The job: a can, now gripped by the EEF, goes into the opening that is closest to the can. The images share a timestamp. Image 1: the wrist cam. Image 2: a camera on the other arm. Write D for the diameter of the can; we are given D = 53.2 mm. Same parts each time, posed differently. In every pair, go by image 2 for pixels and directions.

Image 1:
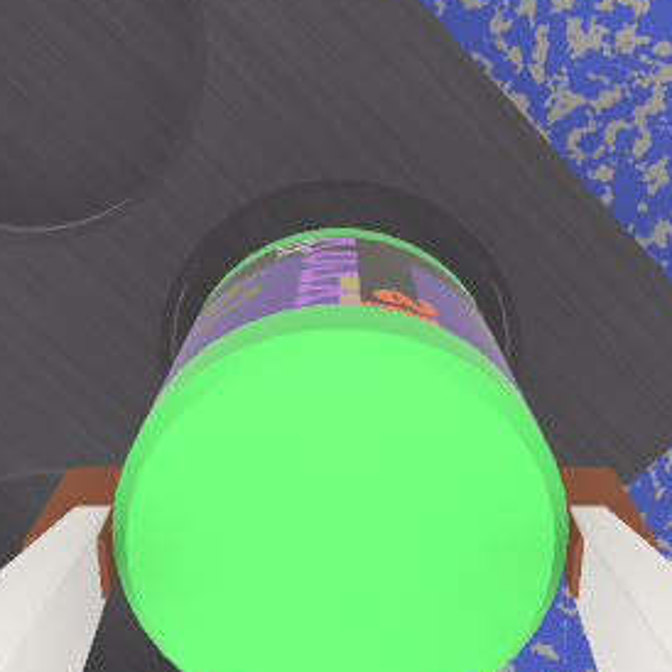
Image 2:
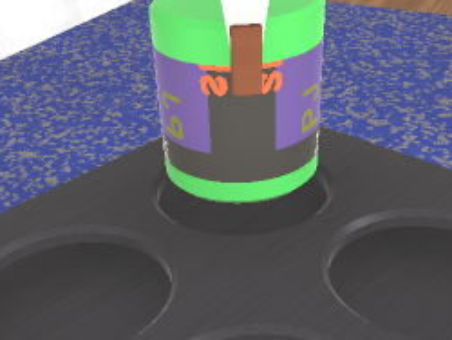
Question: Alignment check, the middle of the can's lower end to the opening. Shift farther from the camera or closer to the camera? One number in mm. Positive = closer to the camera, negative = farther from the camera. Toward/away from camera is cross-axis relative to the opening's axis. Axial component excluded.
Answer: 0

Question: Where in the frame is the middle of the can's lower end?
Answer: (241, 166)

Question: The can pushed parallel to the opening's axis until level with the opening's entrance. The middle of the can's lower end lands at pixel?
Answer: (242, 184)

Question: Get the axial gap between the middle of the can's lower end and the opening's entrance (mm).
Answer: 7

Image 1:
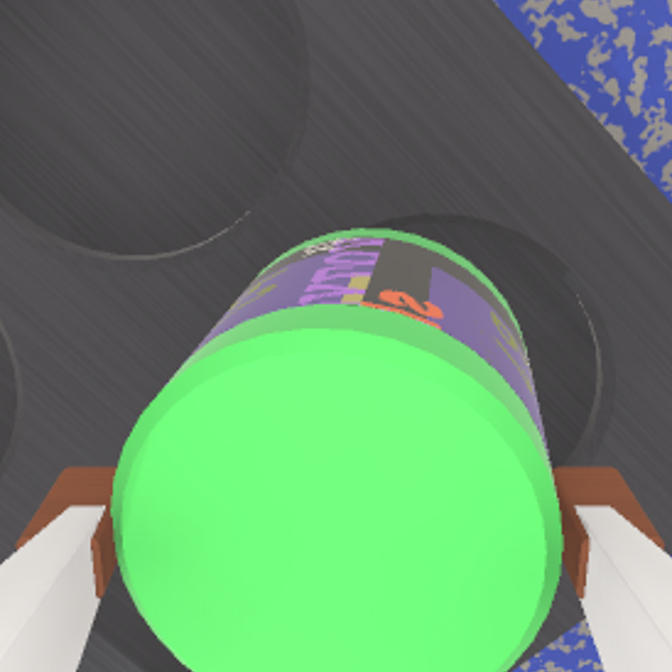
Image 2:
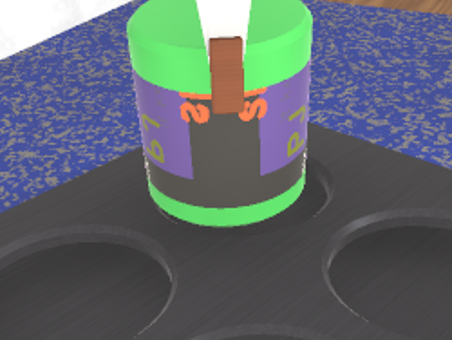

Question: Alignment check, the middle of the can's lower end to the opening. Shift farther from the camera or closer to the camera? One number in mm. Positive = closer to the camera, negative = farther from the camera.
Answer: -11

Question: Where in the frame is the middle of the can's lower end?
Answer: (226, 183)

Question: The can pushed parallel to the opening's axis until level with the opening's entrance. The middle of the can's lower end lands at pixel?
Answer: (227, 200)

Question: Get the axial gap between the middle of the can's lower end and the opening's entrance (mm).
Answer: 7

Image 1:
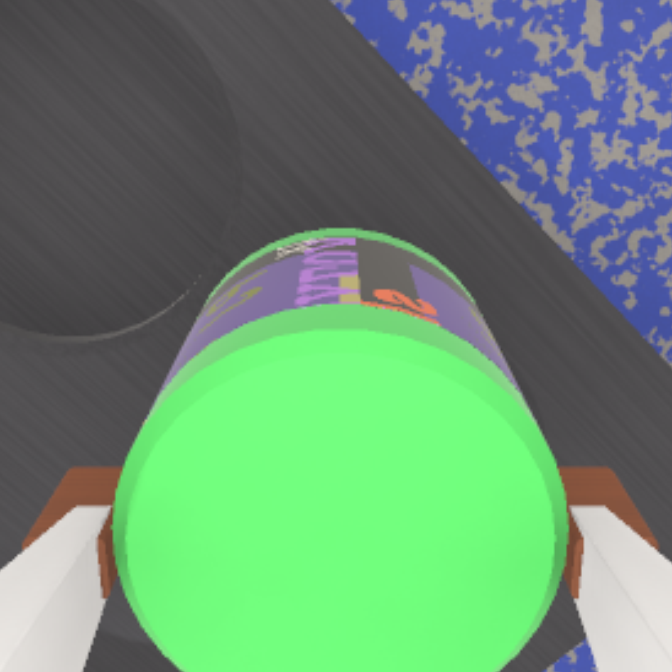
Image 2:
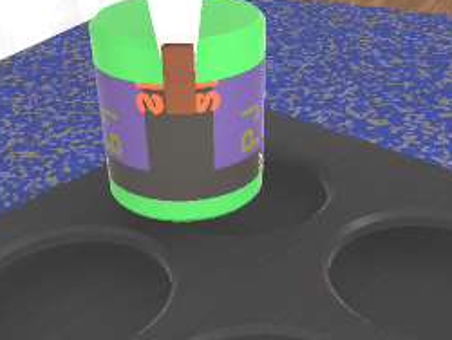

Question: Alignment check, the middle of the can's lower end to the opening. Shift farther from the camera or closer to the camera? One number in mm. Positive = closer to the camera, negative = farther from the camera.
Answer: -5

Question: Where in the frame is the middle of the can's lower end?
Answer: (186, 184)

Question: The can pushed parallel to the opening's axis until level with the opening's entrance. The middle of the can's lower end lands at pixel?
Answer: (187, 194)

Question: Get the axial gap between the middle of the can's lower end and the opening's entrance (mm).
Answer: 4
